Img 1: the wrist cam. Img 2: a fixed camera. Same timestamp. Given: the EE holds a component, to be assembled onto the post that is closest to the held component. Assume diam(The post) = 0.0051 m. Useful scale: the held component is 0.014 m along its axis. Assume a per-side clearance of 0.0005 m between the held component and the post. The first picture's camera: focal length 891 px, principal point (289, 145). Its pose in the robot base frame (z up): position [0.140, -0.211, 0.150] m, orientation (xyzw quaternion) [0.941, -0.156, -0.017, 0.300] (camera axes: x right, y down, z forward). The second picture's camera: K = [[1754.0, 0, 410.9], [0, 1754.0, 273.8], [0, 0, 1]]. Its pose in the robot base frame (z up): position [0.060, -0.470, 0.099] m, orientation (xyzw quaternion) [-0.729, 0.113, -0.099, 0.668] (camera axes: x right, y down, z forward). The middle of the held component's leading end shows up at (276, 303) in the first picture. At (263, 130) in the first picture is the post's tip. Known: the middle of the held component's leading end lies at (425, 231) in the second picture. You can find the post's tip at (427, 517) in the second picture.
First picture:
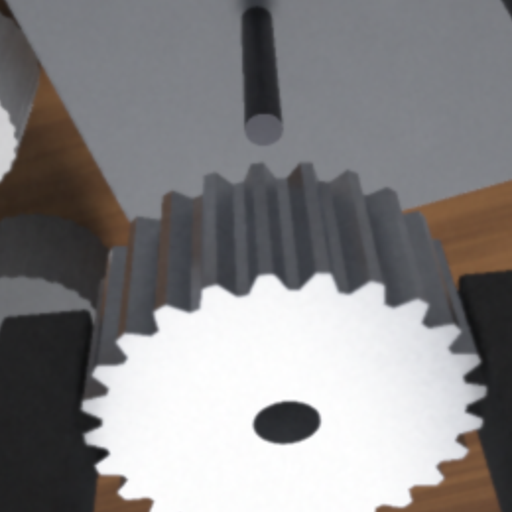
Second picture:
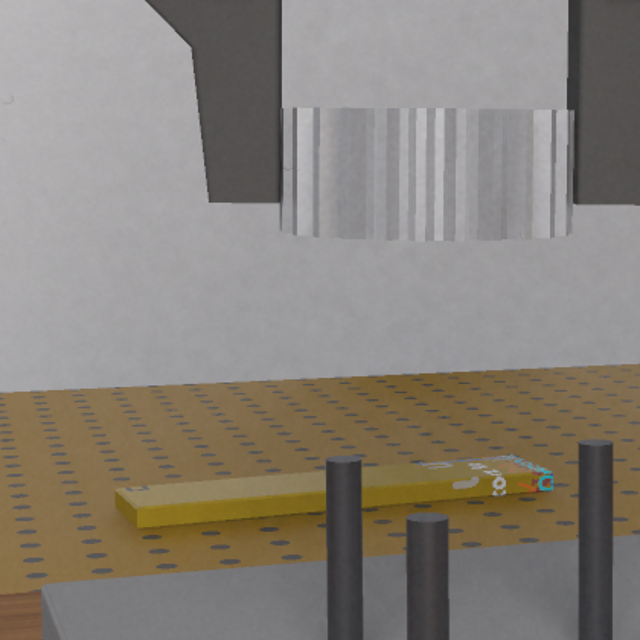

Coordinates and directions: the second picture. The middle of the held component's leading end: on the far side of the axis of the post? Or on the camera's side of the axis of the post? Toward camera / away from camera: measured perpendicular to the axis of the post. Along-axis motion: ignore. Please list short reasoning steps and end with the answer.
The second picture: leading end at (425, 231), post at (427, 517)
The first picture: leading end at (276, 303), post at (263, 130)
Let g be the gap along the axis, d the offset away from the second picture's camera, and s the offset to the right in the second picture
s ≈ 0.0 mm
In the second picture it looks 33.7 mm out along the axis: 0.97 g + 0.22 d = 33.7
In the first picture it looks 17.3 mm out along the axis: 0.56 g - 0.83 d + 0.03 s = 17.3
Solving: g = 34.2 mm, d = 2.3 mm
So: far side

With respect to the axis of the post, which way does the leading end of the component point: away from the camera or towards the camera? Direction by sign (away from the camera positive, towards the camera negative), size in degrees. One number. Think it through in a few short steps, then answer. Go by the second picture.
If it were straight, the component would be seen about 86° from end-on
It's seen about 86° from end-on
Its rear end leans 86 - 86 = 0°
So: 0

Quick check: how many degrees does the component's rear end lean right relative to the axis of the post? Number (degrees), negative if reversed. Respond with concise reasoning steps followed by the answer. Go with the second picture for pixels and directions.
Leading end at (425, 231)
10 mm back along its center line: (426, 147)
If it were straight, that would be at (425, 147)
The difference has a component of 1.2 px right
At about 8.44 px/mm, that's 1.2 / 8.44 = 0.1 mm
Its rear end leans asin(0.1 / 10) = 1° that way, so its leading end points left
So: +1
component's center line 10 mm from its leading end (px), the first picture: (283, 382)
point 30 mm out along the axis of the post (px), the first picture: (274, 289)
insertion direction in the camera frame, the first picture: [-0.06, -0.57, 0.82]
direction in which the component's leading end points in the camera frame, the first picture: [-0.08, -0.57, 0.82]
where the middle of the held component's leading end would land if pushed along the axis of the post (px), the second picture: (427, 513)
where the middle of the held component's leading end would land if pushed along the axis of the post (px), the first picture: (263, 116)
